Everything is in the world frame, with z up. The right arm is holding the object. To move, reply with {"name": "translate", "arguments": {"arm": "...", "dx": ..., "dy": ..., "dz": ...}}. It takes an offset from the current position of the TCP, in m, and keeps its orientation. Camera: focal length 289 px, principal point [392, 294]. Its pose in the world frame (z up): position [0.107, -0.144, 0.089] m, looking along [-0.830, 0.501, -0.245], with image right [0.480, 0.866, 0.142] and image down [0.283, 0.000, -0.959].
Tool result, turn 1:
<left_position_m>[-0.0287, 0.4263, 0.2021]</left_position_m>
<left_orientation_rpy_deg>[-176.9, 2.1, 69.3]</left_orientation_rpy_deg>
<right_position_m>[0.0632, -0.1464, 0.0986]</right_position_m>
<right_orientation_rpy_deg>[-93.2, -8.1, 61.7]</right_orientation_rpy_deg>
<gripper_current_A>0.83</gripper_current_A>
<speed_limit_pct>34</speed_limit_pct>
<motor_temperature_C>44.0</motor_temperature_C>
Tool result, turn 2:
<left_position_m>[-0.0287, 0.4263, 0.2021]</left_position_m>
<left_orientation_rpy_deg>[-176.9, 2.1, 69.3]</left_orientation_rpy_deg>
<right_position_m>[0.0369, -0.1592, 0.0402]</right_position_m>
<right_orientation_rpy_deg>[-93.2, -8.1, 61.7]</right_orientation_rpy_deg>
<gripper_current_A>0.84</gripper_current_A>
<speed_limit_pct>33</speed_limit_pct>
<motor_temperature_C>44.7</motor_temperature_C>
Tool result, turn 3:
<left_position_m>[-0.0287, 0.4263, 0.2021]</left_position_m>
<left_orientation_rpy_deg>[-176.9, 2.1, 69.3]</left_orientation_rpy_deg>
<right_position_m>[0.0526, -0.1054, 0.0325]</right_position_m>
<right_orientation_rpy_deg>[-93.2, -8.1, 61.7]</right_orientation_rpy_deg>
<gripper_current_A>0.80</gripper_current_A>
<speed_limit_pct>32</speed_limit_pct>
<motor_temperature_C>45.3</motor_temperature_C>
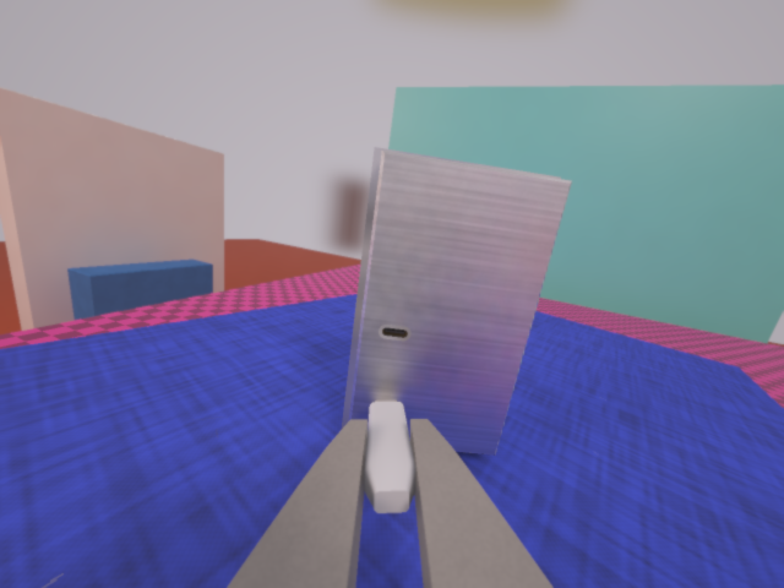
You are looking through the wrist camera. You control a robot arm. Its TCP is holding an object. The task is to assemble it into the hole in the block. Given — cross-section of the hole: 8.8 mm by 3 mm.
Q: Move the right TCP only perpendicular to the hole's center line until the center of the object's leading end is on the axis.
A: {"name": "translate", "arguments": {"arm": "right", "dx": -0.0003, "dy": -0.0006, "dz": 0.0269}}

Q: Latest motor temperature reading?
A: 45.3 C
